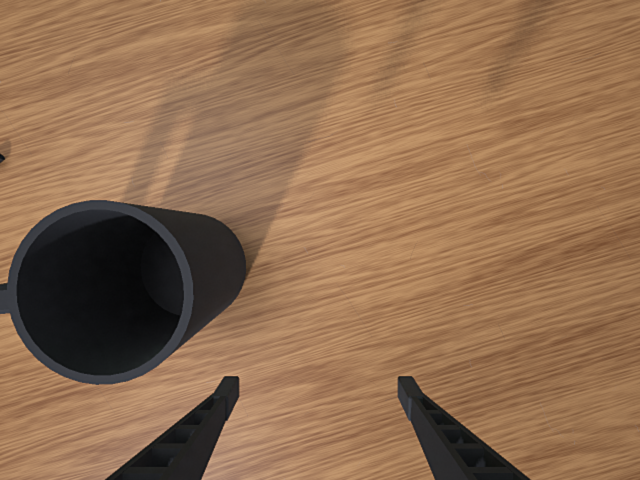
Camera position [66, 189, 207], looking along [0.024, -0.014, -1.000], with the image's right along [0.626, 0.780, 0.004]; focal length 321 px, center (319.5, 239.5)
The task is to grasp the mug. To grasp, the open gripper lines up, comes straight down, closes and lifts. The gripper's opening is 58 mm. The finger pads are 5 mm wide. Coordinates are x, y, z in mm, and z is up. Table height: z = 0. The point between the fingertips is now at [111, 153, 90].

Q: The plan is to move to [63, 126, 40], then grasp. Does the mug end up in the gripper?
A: Yes.

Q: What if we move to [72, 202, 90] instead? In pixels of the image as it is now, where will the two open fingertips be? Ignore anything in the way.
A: [278, 219] and [438, 220]

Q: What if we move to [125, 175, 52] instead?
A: [312, 342] and [432, 343]
